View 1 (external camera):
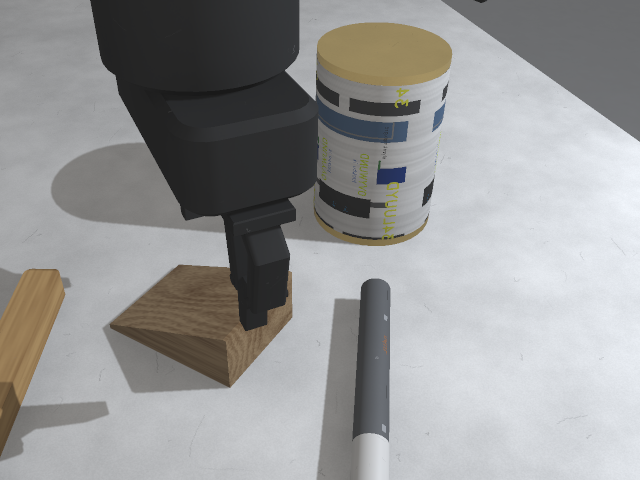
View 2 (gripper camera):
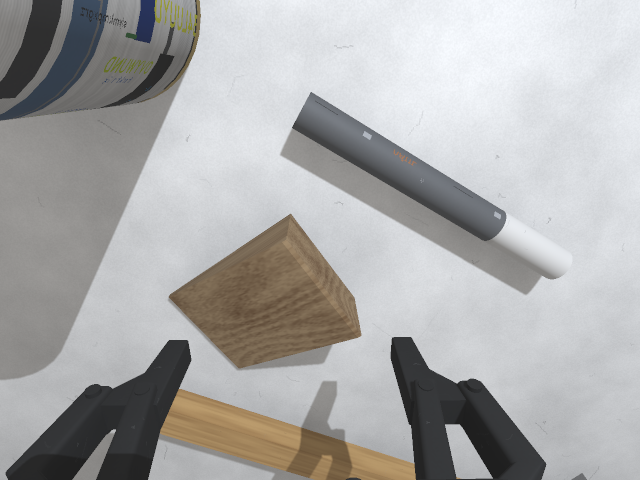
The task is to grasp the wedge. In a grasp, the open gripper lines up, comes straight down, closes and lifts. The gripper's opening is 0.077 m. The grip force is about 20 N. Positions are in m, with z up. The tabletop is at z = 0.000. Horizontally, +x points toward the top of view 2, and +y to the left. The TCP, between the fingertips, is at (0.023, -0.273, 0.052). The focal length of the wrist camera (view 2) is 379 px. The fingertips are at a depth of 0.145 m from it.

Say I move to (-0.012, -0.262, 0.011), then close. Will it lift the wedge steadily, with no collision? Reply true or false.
false
